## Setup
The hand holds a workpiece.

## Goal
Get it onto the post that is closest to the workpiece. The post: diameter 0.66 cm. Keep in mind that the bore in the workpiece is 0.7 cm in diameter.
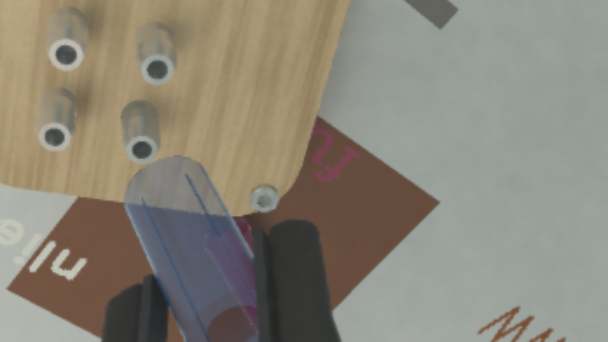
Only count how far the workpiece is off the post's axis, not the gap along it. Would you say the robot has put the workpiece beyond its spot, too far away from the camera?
Yes
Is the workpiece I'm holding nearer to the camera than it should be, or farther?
It's farther than it should be.
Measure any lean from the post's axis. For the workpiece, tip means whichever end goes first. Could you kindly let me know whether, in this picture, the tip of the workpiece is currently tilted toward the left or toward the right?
The tip is tilted toward the left.
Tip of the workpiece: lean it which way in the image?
Right
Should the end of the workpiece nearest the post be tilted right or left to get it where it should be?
right
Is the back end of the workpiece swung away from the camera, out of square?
Yes
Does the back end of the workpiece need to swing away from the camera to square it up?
No
